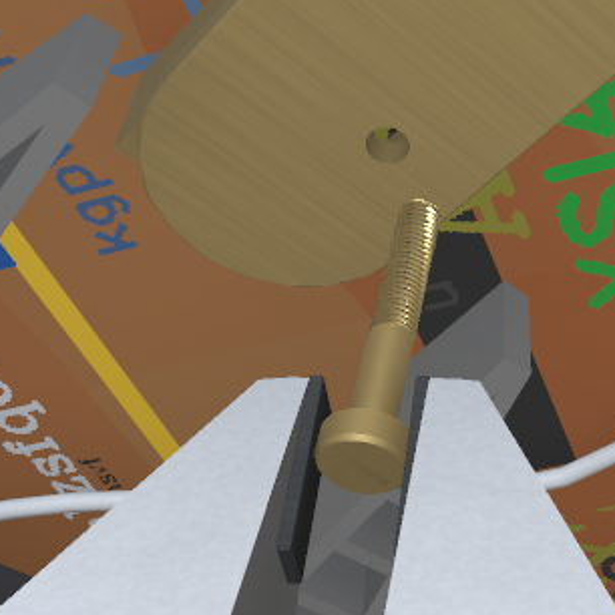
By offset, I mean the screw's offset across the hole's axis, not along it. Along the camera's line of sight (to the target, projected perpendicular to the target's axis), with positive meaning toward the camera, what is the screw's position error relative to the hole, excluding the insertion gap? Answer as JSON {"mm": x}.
{"mm": 6}
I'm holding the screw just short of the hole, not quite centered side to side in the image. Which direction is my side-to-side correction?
Leftward.
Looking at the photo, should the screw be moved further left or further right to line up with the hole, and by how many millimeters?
Further left, 5 mm
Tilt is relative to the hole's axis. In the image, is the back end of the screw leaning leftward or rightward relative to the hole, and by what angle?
Leftward, 5°
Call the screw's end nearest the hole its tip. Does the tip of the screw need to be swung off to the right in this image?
No.
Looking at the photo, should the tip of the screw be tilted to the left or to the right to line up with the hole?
To the left.
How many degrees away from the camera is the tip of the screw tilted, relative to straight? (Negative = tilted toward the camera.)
-4°
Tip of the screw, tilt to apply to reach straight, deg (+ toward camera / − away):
-4°
